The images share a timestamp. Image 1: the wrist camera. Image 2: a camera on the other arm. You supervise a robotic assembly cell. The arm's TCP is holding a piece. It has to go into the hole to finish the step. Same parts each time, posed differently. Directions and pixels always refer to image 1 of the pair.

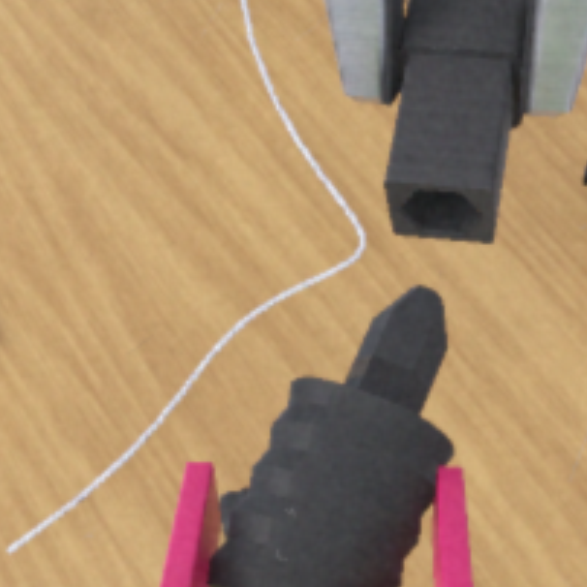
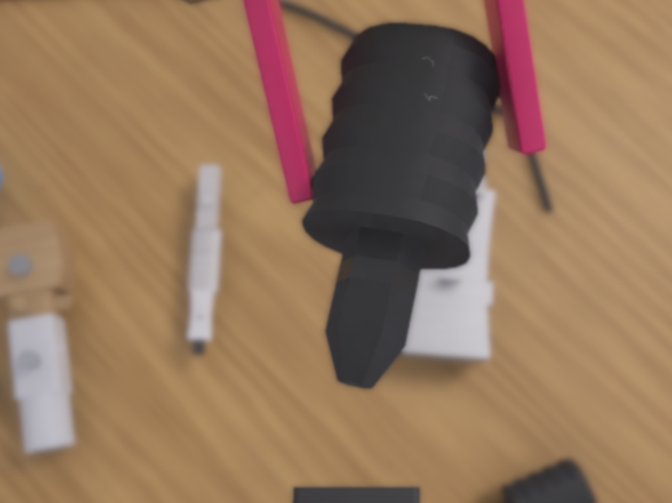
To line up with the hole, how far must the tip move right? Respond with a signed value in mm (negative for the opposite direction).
0.0

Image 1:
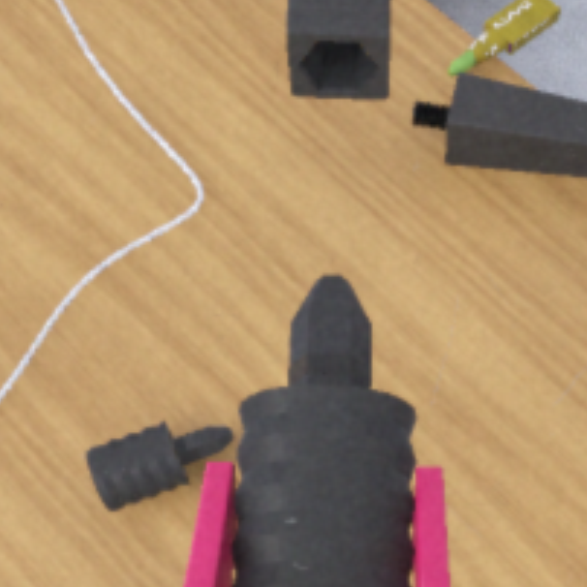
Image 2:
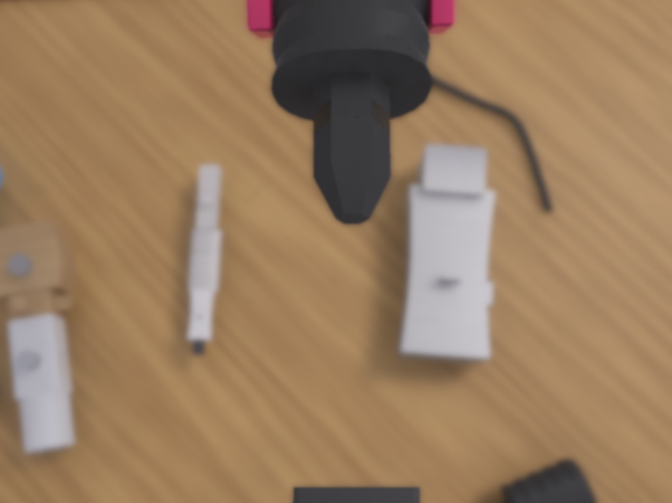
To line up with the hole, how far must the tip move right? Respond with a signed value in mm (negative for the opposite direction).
0.0

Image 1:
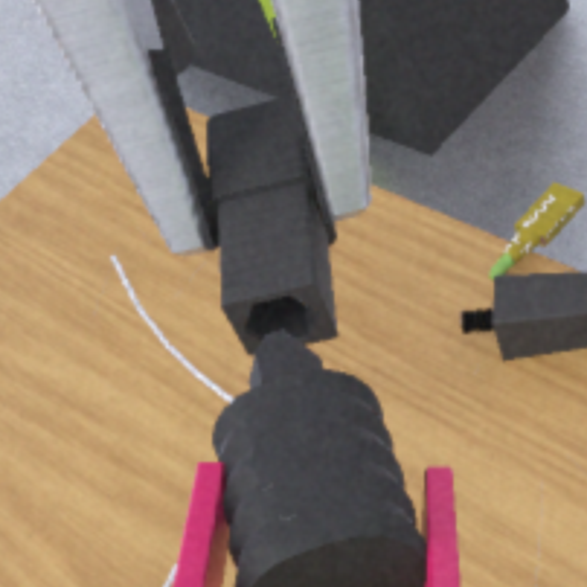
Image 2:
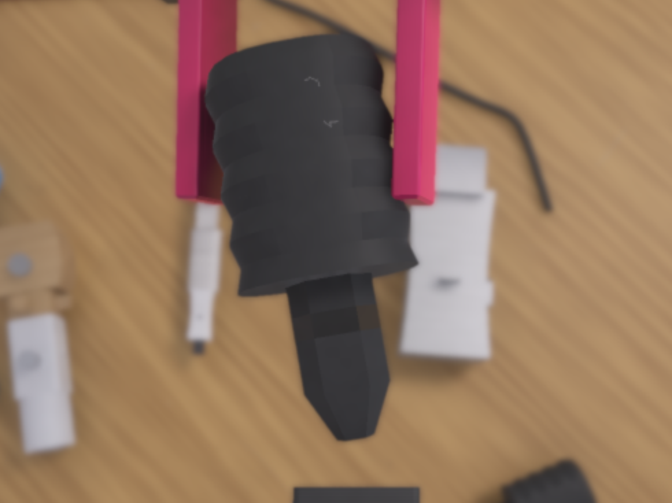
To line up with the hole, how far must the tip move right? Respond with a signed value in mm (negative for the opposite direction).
+0.7

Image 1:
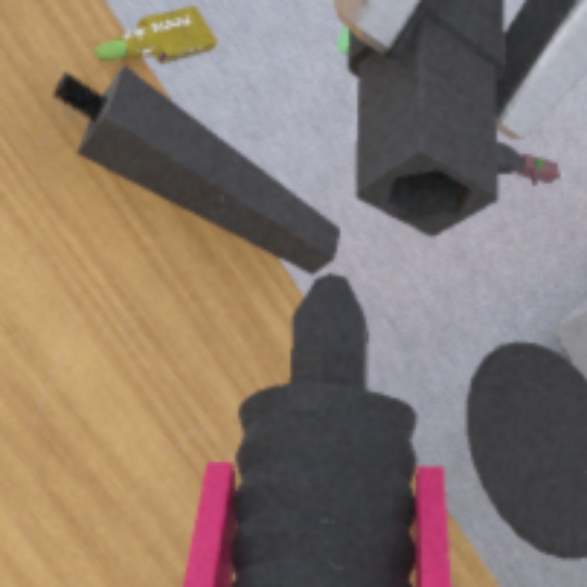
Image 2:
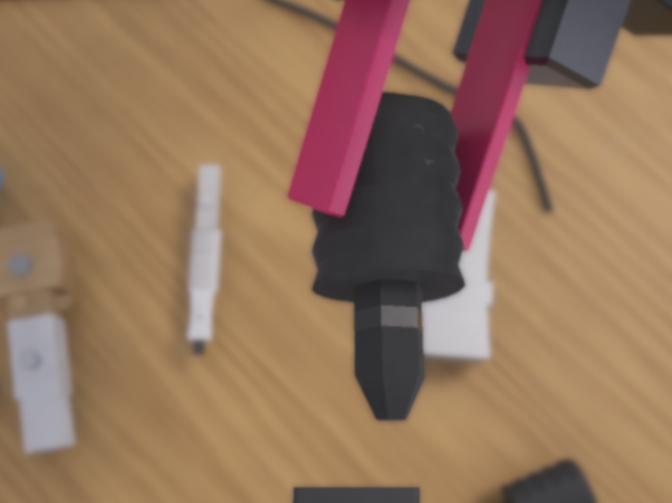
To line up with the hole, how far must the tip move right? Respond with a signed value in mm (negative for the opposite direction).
+12.5

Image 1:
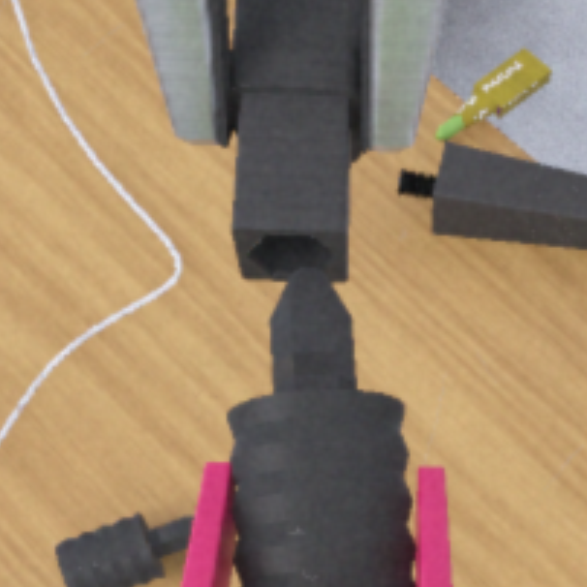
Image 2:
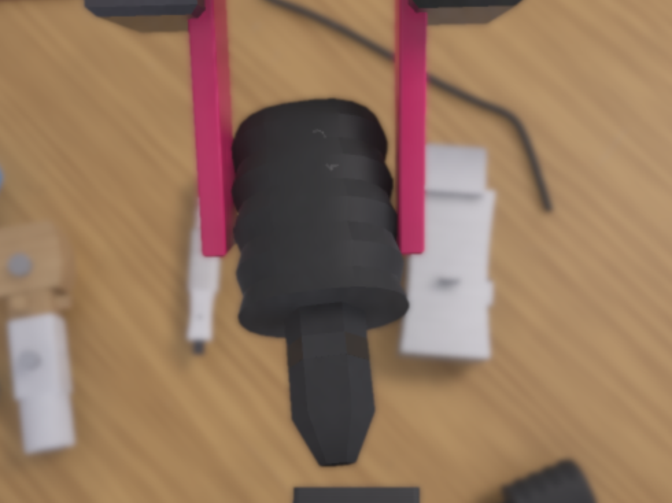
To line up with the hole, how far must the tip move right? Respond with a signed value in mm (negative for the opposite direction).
-2.2

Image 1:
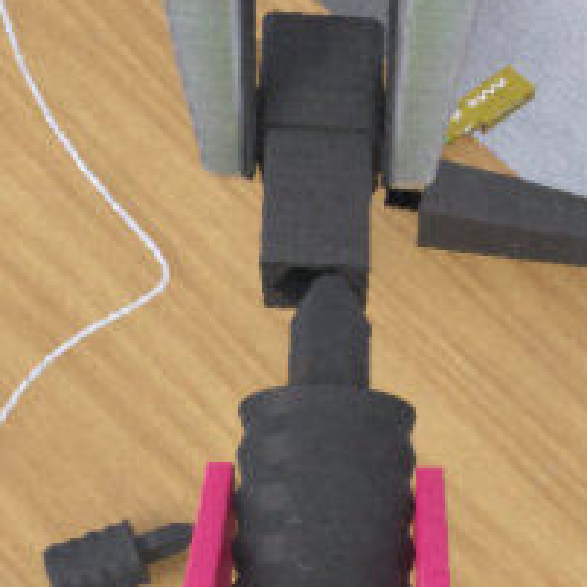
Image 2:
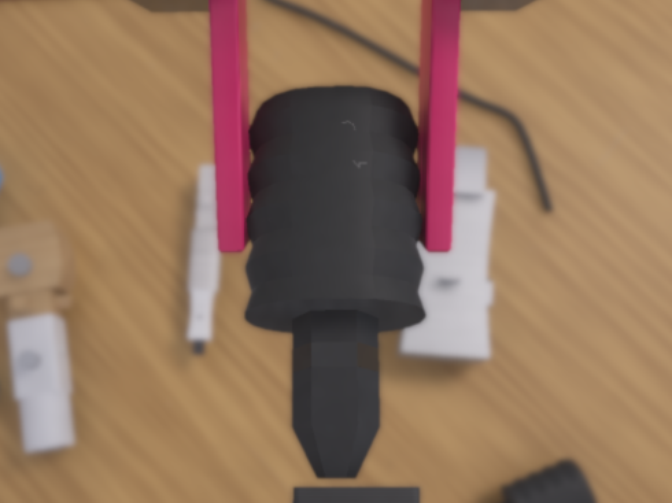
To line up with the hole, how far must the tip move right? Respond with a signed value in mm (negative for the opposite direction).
-2.3
